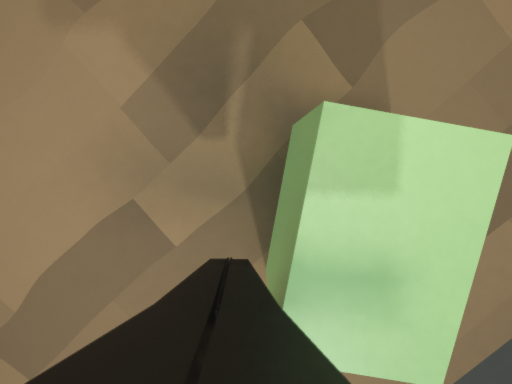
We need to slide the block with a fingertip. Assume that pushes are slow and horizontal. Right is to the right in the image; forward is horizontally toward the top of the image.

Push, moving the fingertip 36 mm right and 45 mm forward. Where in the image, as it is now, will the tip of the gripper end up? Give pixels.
(327, 147)

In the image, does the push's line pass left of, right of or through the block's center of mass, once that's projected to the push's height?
Left of it

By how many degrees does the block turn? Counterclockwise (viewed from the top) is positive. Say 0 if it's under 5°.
-19

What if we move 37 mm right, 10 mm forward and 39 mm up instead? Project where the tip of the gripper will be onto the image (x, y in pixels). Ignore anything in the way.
(366, 291)

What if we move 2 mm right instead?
(236, 266)

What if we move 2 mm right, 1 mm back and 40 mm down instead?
(241, 237)

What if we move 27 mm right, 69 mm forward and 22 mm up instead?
(315, 58)
